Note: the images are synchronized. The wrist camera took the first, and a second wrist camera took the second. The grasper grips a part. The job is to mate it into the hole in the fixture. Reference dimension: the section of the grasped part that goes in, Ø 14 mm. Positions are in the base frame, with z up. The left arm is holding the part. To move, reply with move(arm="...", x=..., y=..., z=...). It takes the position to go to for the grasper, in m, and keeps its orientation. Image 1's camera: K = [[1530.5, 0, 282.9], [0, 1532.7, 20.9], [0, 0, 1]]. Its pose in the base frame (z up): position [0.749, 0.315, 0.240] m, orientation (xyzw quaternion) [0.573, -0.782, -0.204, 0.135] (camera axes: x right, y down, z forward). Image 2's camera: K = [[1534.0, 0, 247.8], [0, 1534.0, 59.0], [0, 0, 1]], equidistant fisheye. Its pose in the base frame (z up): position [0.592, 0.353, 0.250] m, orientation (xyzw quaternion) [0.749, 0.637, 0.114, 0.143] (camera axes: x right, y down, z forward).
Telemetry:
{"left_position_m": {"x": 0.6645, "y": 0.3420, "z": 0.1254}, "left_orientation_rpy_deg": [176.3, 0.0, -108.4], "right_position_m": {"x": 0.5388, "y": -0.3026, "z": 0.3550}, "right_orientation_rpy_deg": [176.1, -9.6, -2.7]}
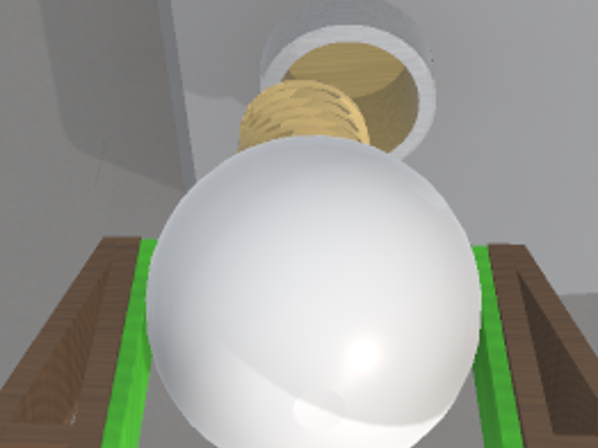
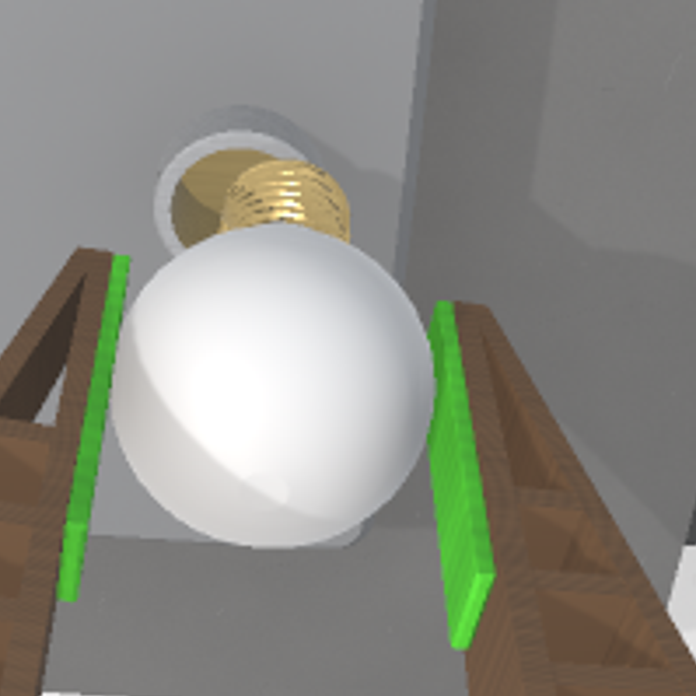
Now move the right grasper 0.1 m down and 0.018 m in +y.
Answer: move(arm="right", x=0.5388, y=-0.2846, z=0.2550)
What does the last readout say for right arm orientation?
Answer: [176.1, -9.6, -2.7]
